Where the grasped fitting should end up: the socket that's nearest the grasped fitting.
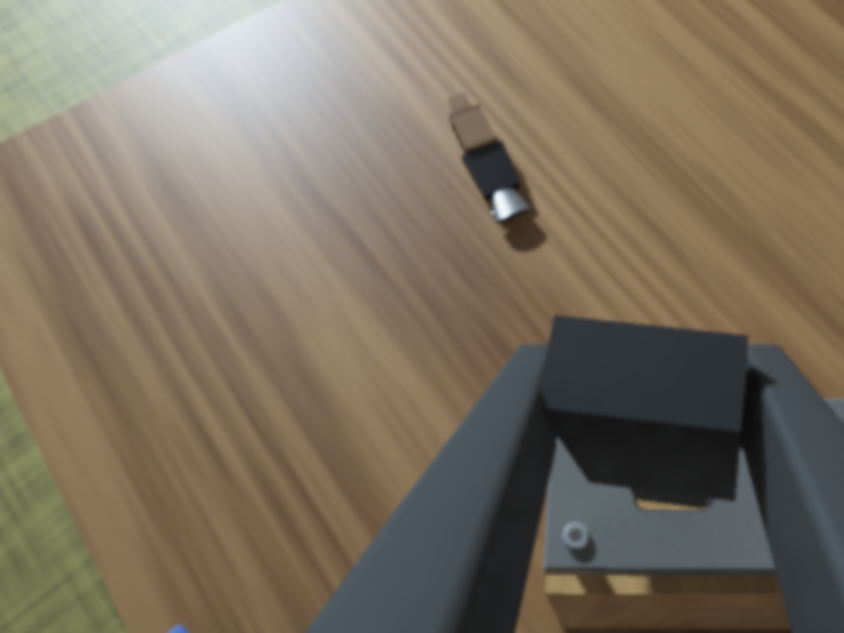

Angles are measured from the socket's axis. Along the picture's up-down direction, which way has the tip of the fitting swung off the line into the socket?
Upward
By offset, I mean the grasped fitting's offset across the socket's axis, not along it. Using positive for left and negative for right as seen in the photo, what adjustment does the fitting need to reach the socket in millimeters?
-1 mm
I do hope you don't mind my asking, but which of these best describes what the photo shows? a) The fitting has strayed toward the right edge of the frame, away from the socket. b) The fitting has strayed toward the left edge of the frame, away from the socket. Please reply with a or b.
b
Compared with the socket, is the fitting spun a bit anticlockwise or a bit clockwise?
clockwise
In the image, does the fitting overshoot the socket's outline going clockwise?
Yes.
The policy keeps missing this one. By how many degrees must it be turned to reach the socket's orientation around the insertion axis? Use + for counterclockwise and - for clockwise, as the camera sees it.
8°
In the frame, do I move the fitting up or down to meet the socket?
up
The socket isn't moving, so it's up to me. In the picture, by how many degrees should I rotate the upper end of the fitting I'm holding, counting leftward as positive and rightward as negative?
-6°
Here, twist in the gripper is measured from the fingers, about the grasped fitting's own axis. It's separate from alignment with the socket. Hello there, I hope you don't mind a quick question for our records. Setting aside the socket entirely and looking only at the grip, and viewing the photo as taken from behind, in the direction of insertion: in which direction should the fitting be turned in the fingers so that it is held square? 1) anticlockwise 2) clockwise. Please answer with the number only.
1
